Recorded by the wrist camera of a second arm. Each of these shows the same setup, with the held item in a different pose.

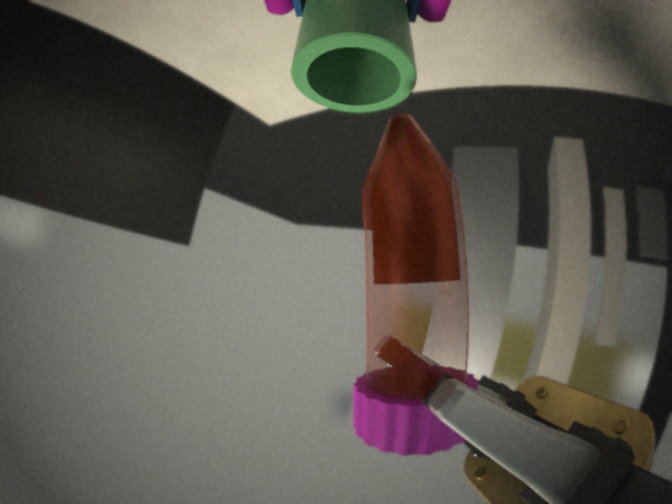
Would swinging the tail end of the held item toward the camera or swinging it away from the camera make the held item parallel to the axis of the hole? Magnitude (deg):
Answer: away, 3 degrees
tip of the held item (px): (400, 119)

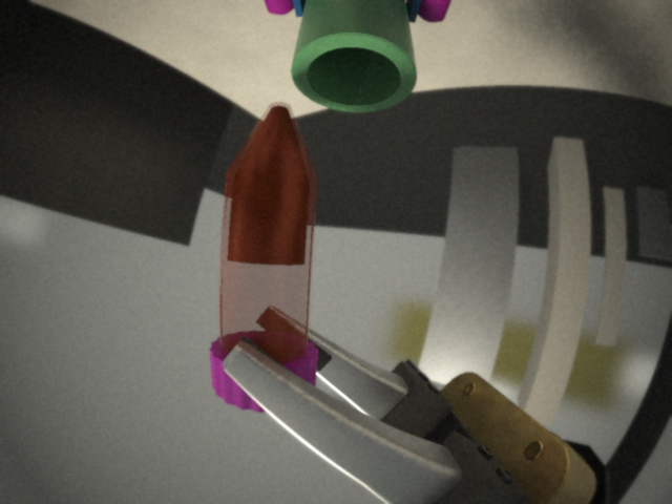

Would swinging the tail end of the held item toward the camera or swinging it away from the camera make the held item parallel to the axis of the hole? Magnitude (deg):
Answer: toward, 5 degrees

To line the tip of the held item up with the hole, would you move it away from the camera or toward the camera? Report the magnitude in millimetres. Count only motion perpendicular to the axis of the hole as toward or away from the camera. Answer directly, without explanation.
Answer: toward, 1.6 mm
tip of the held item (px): (280, 106)

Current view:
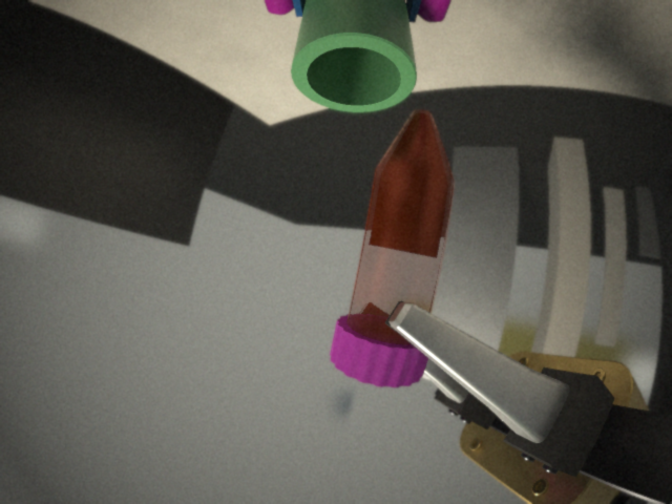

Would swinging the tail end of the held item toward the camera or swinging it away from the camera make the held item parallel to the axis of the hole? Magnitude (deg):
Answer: toward, 6 degrees

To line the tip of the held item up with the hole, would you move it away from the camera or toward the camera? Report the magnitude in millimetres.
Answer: toward, 7.3 mm
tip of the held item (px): (422, 113)

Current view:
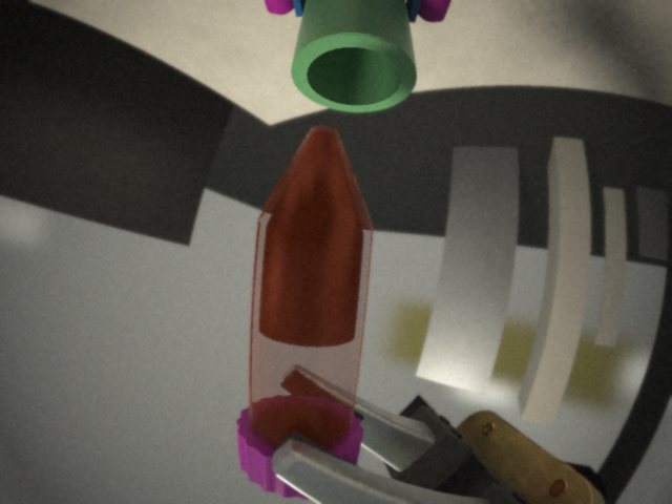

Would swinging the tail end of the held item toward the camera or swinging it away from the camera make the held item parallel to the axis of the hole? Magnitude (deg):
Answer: toward, 3 degrees

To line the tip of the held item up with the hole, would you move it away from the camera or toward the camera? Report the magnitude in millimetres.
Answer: away, 7.8 mm
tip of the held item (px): (324, 131)
